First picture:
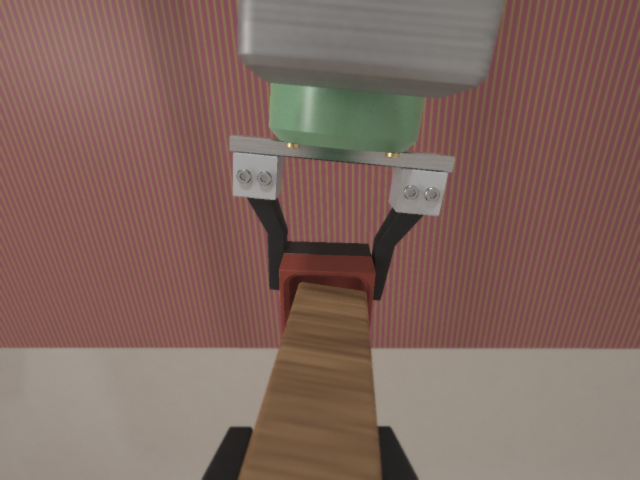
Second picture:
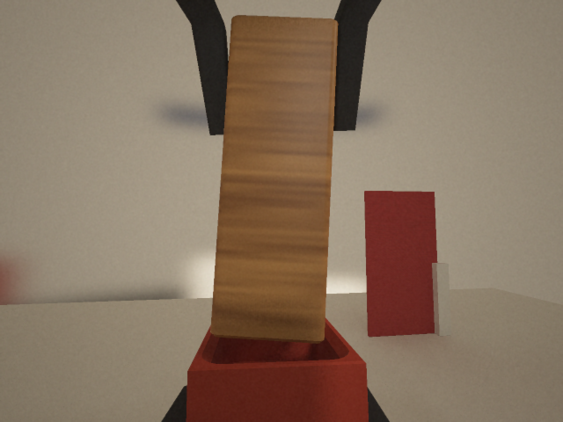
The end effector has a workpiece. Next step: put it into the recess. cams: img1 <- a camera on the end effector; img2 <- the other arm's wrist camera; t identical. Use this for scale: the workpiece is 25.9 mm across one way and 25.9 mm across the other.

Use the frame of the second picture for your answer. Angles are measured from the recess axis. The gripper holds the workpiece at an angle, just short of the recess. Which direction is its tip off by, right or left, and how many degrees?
Left, 3 degrees
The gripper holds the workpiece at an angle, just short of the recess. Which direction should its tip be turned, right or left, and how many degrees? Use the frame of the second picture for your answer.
Right, 3 degrees
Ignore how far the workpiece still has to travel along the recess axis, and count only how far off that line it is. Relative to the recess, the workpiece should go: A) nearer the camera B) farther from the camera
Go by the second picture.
B
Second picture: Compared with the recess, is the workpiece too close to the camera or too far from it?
Too close
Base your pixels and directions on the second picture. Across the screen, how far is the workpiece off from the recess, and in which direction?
1 mm to the left
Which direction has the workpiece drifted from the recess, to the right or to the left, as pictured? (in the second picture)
It has drifted to the left.
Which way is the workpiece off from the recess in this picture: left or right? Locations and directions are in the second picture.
left
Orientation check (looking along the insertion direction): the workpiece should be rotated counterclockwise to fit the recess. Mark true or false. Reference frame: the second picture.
True
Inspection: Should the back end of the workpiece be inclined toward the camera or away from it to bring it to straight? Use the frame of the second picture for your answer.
The back end should be inclined 3° away from the camera.
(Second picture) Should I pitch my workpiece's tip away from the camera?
No.
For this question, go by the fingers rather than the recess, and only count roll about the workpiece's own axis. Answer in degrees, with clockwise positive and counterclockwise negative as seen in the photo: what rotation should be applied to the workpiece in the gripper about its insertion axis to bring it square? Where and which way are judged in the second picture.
-6°
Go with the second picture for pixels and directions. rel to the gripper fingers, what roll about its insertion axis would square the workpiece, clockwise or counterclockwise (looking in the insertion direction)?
counterclockwise
